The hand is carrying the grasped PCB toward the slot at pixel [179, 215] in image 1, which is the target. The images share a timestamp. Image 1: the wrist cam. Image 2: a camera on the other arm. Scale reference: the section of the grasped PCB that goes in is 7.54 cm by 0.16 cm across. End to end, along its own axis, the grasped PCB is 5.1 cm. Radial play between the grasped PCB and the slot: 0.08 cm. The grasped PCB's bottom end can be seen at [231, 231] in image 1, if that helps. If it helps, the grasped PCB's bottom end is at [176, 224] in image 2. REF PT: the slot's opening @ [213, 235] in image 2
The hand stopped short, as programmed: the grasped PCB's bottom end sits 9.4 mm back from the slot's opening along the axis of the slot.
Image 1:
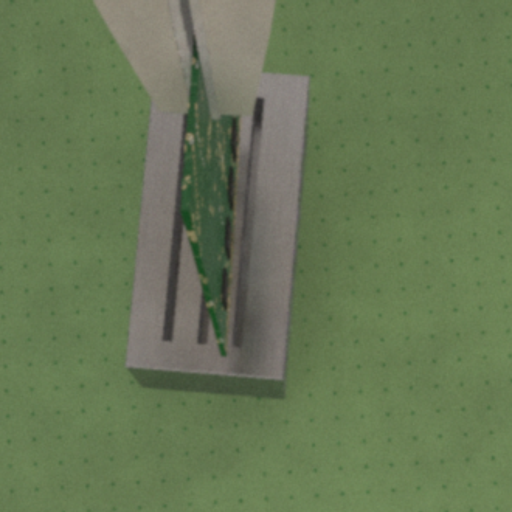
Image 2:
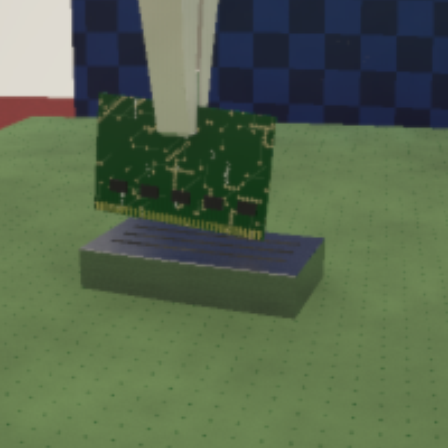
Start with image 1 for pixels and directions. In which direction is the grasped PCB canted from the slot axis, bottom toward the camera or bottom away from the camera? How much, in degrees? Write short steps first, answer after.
Bottom at [231, 231]
30 mm back along its center line: [215, 130]
If it were straight, that would be at [214, 141]
The difference has a component of 11.2 px away from the camera
At about 4.34 px/mm, that's 11.2 / 4.34 = 2.6 mm
Its top leans asin(2.6 / 30) = 5° that way, so its bottom points toward the camera
So: 5 degrees toward

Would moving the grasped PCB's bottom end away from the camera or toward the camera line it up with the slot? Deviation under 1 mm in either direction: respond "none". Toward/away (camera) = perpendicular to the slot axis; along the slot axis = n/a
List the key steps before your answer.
Image 1: bottom at [231, 231], slot at [179, 215]
Image 2: bottom at [176, 224], slot at [213, 235]
Let g be the gap along the axis, d the offset away from image 1's camera, and s the offset to the right in image 1
s ≈ 13.7 mm
In image 1 it looks -7.1 mm out along the axis: 0.6 g + 0.8 d - 0.05 s = -7.1
In image 2 it looks 4.7 mm out along the axis: 0.95 g - 0.01 d - 0.32 s = 4.7
Solving: g = 9.4 mm, d = -15.1 mm
So: Away

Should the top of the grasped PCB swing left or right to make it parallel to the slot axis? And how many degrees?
2 degrees left

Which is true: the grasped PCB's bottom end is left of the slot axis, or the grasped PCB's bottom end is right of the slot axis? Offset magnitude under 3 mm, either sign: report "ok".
Right

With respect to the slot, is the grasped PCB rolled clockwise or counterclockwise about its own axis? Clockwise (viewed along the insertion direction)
Counterclockwise

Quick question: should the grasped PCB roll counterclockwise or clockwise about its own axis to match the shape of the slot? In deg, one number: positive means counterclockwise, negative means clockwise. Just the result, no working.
-3
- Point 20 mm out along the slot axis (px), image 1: [161, 162]
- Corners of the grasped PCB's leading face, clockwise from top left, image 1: [236, 117], [241, 117], [227, 352], [221, 351]
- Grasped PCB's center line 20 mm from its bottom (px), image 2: [179, 178]
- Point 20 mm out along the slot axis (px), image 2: [213, 190]
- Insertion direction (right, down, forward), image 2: [0.01, 0.97, 0.24]
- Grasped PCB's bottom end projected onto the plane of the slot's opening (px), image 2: [176, 245]
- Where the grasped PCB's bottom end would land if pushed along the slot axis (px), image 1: [235, 251]
